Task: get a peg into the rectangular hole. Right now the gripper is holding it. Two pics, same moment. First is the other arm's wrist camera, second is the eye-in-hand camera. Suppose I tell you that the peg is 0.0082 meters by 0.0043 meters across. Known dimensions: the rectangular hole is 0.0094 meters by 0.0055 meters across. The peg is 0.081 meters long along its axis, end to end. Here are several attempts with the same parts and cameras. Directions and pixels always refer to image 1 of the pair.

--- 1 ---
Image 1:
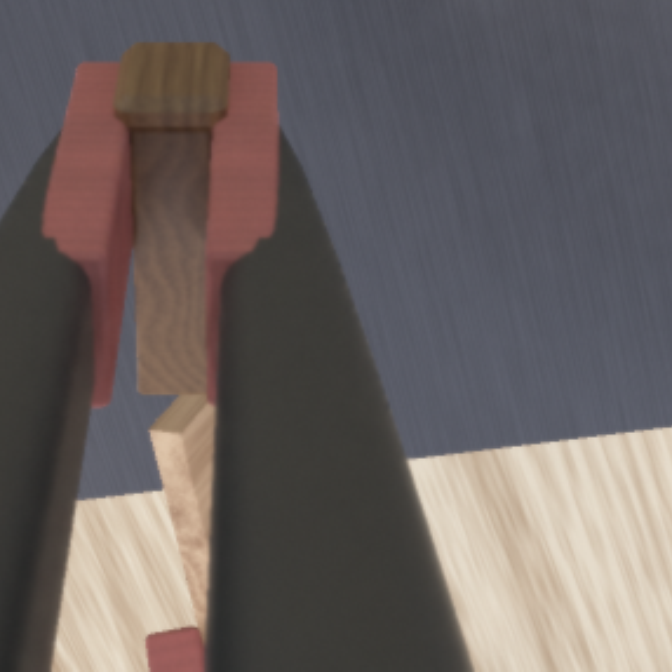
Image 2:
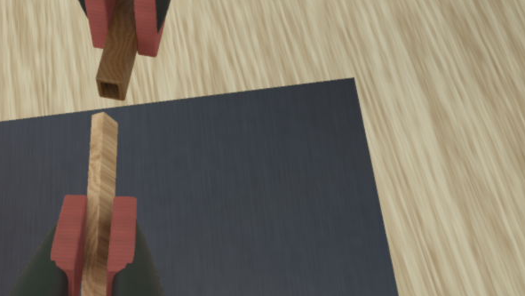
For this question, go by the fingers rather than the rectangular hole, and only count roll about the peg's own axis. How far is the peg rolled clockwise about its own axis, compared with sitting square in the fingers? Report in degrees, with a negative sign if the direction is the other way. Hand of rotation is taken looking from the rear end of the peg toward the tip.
-31

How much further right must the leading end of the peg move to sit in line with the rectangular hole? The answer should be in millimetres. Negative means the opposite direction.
0

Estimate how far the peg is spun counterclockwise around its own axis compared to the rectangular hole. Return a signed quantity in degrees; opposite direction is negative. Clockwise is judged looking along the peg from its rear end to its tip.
+28
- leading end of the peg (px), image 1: (182, 411)

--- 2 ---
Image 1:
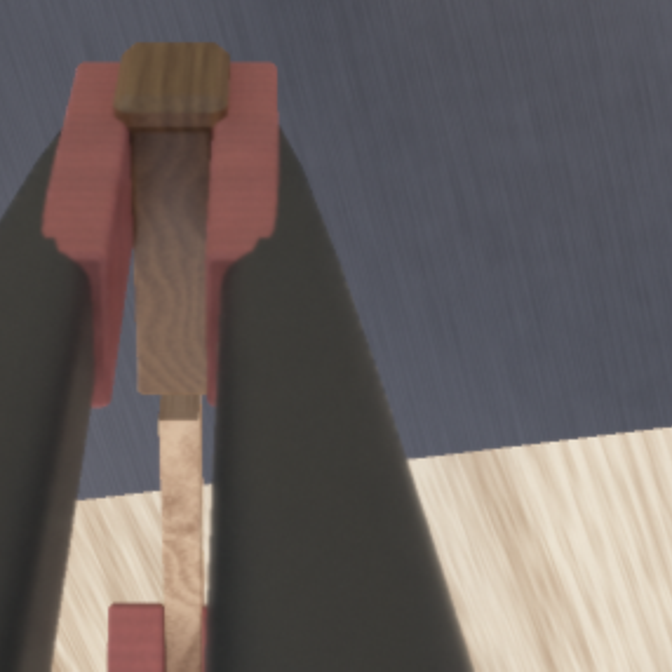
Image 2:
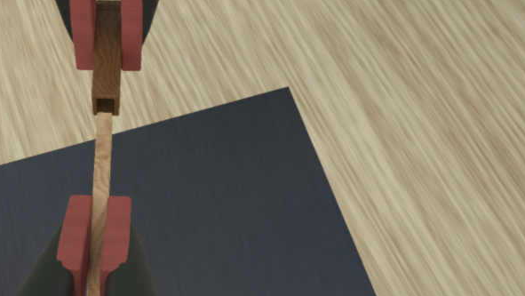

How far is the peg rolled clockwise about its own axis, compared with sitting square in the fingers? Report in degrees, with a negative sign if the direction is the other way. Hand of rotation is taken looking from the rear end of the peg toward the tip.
0

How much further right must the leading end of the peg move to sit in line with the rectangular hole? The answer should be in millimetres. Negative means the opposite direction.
0

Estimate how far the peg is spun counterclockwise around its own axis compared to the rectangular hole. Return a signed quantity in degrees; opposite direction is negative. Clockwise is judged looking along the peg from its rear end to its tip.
0
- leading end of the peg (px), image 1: (180, 397)

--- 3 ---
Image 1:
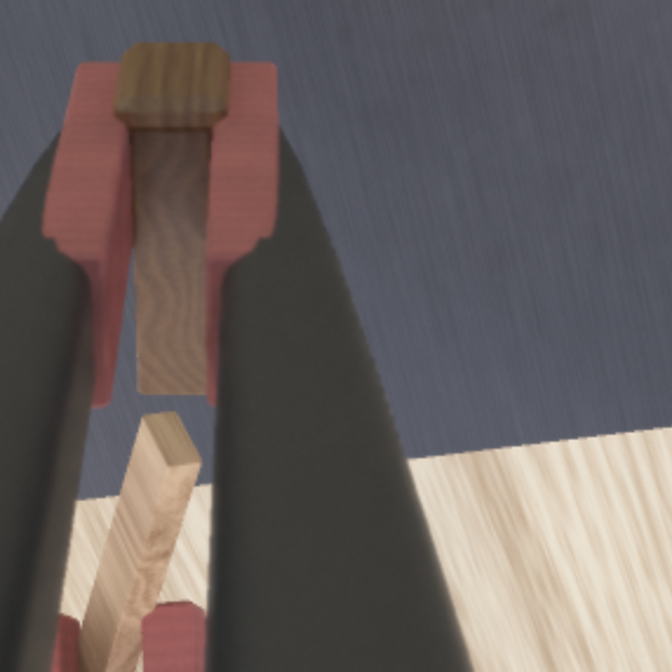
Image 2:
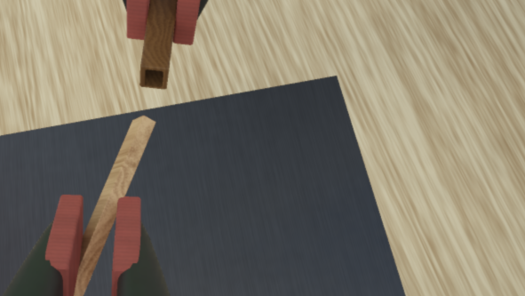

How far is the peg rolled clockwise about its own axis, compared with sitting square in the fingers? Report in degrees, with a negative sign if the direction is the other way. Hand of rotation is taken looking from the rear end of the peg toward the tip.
+25

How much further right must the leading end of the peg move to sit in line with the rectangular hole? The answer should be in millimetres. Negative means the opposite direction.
+1

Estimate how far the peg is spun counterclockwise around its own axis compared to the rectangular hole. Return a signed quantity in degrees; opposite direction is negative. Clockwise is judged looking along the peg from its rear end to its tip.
-26
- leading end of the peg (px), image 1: (172, 438)

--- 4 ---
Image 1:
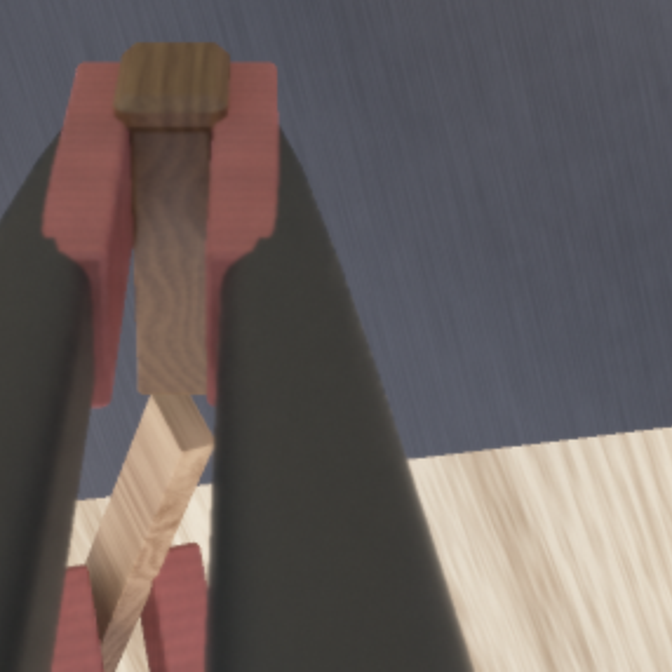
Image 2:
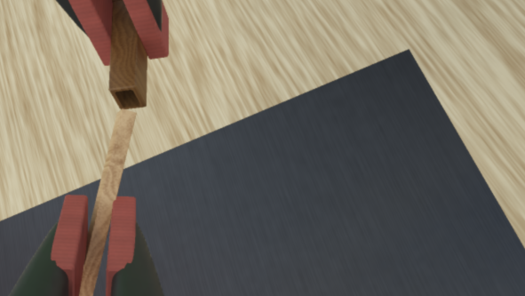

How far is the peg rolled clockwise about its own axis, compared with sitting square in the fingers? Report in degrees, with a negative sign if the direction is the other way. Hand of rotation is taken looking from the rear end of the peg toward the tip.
+12

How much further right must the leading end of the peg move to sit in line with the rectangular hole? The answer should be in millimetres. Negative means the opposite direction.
0

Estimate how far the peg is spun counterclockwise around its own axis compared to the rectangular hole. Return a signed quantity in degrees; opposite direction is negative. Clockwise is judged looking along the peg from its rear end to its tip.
-30
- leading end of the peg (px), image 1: (183, 417)

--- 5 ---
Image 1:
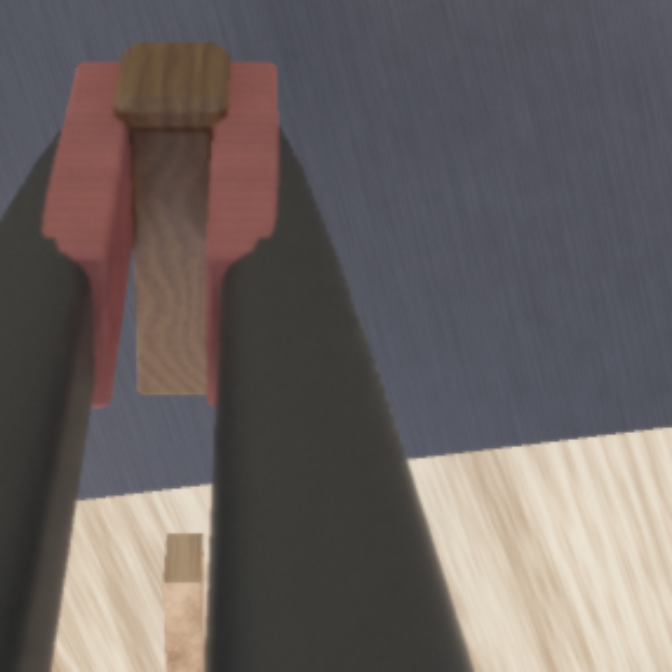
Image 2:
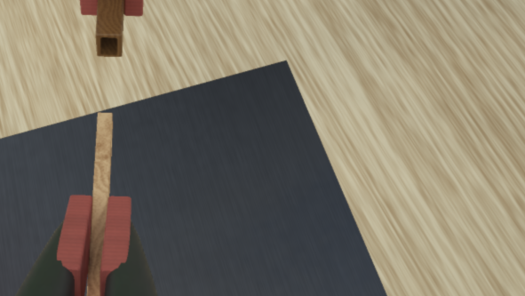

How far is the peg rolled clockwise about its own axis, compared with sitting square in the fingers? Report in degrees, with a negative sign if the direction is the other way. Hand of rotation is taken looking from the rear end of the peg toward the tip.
0

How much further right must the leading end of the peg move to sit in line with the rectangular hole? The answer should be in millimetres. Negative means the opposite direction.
0

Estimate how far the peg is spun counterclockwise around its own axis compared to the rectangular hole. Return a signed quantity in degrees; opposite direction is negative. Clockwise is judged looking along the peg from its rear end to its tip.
0
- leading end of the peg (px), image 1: (183, 557)

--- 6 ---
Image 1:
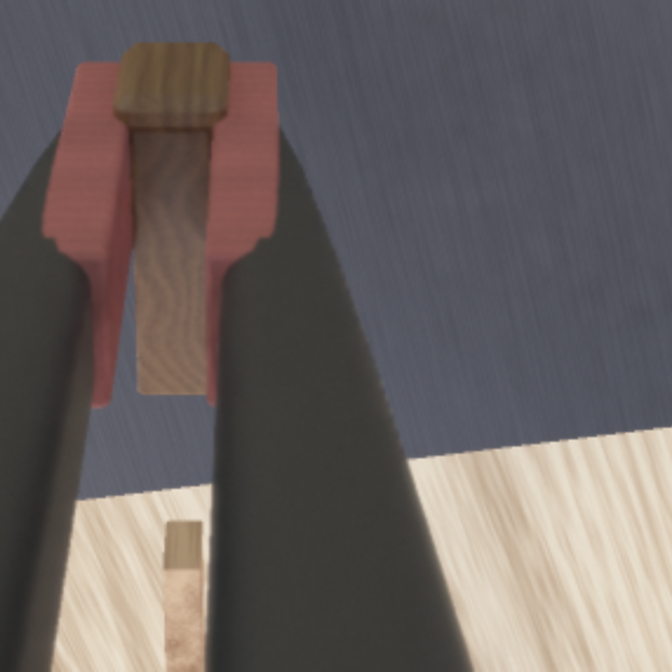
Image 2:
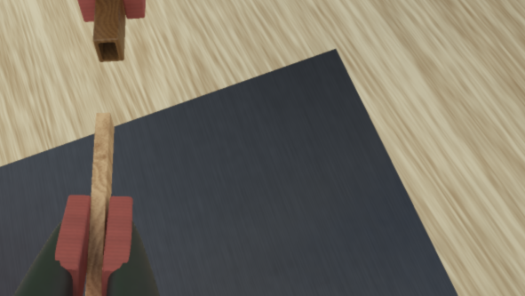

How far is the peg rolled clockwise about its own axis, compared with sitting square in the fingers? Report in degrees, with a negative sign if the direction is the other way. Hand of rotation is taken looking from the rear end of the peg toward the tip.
-8

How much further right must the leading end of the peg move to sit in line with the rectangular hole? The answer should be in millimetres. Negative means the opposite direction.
0

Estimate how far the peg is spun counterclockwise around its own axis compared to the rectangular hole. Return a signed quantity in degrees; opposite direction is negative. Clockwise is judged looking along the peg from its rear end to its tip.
0
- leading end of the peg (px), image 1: (183, 544)
